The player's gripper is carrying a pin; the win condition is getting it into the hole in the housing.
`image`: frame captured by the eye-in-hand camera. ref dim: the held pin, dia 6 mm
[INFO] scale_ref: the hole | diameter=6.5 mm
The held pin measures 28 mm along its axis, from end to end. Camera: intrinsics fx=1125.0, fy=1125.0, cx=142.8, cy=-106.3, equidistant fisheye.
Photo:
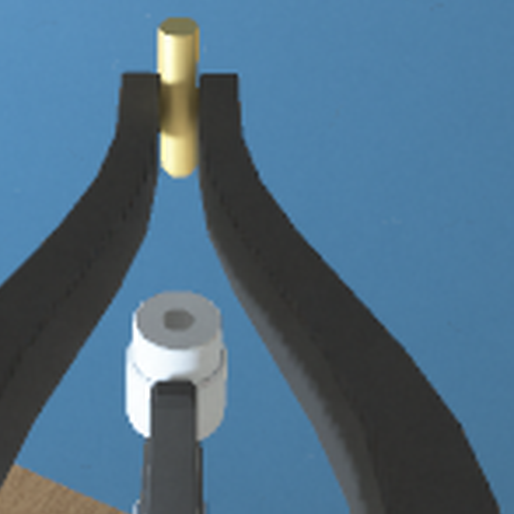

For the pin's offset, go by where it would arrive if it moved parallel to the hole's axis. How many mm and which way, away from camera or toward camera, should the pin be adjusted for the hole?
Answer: 17.7 mm away from the camera.
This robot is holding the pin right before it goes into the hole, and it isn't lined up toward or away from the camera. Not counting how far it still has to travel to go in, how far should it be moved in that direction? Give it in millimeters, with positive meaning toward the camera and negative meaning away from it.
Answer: -17.7 mm
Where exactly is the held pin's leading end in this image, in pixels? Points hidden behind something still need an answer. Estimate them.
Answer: (179, 172)
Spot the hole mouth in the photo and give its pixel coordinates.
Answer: (178, 319)
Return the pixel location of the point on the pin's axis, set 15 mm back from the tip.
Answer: (179, 98)
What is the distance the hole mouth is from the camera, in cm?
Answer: 23.5 cm
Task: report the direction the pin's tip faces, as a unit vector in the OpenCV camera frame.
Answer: [0.02, 0.91, 0.41]
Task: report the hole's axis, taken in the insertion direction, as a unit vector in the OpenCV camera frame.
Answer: [0.00, 0.92, 0.40]
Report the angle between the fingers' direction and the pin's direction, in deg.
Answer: 89
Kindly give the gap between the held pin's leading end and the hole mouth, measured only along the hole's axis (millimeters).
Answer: 52.3
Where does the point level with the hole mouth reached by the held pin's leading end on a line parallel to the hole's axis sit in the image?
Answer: (175, 383)
